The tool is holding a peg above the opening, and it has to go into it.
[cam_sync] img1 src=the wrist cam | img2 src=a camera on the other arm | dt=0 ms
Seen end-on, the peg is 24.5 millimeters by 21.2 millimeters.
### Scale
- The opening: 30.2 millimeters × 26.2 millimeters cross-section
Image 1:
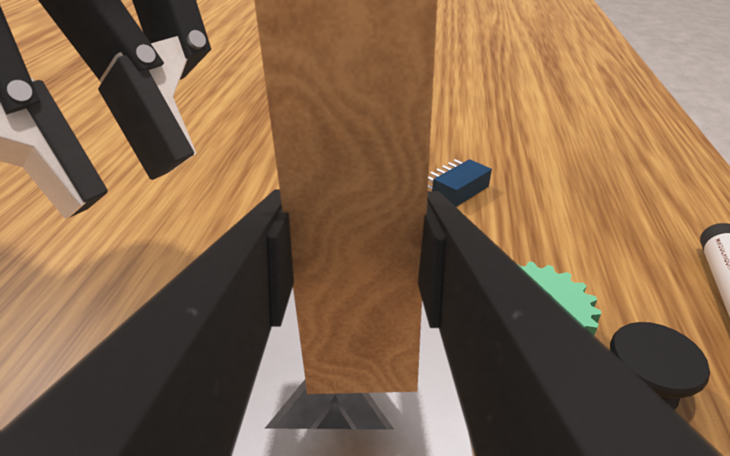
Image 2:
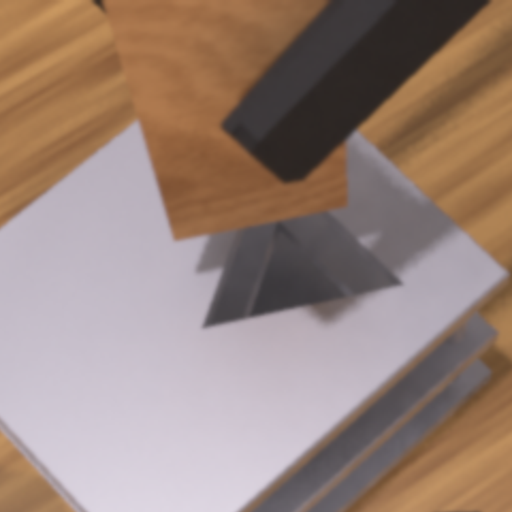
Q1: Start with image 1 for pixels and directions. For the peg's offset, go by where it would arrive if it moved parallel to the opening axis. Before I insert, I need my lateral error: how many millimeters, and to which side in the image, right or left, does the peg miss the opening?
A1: 7.5 mm, right
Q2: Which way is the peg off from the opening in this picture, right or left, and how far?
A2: Right, 7.5 mm
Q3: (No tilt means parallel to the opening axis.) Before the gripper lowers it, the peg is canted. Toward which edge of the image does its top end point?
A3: Left
